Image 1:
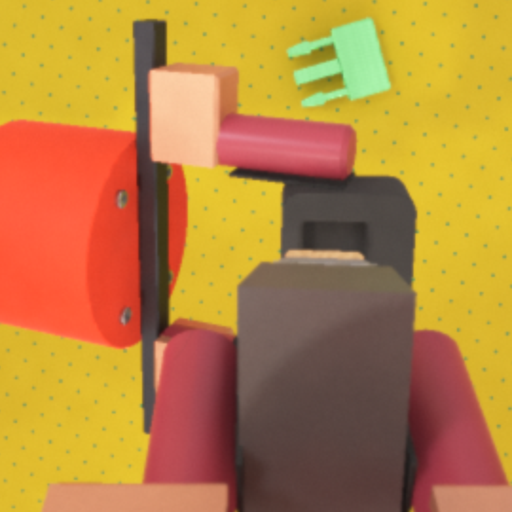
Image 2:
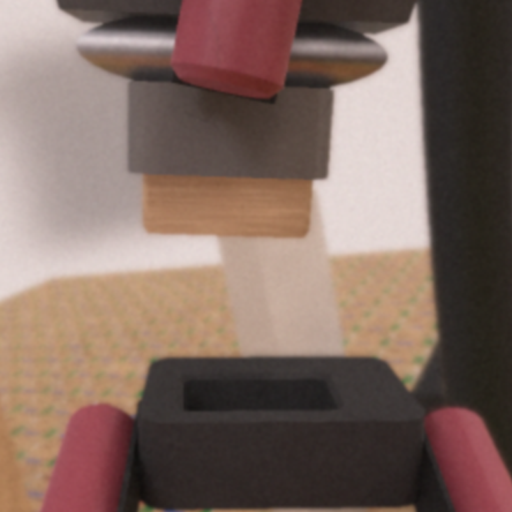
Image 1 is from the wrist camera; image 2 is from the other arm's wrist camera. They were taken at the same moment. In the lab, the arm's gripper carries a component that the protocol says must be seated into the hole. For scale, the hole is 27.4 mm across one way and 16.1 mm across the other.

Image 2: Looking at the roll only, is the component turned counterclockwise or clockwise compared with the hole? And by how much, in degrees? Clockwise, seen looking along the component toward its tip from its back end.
0°

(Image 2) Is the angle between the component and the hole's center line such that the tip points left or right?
left

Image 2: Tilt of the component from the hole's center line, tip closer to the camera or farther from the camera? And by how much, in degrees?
farther, 3°

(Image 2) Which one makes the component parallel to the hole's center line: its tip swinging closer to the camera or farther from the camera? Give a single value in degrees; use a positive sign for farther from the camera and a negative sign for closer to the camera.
-3

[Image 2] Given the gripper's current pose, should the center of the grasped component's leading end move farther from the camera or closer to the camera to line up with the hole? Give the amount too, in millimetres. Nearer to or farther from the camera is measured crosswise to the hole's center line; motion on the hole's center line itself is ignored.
farther, 4.7 mm
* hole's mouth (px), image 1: (334, 275)
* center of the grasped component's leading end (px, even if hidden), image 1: (322, 308)
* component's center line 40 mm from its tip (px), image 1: (320, 433)
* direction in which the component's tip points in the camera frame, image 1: [0.11, -0.33, 0.94]
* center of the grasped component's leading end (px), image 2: (224, 227)
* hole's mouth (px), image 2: (257, 390)
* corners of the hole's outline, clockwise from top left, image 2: (184, 375), (324, 374), (340, 407), (180, 408)
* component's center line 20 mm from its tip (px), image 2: (229, 104)
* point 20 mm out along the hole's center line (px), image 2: (258, 283)
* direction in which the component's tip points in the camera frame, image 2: [-0.04, 0.97, 0.25]
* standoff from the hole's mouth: 30.7 mm
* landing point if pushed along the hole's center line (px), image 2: (224, 400)
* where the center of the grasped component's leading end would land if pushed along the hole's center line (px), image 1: (317, 251)

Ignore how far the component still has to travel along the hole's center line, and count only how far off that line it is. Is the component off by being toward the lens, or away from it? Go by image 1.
Toward the lens, 6.7 mm.

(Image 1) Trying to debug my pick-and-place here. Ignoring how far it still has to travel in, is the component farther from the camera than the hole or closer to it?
Closer
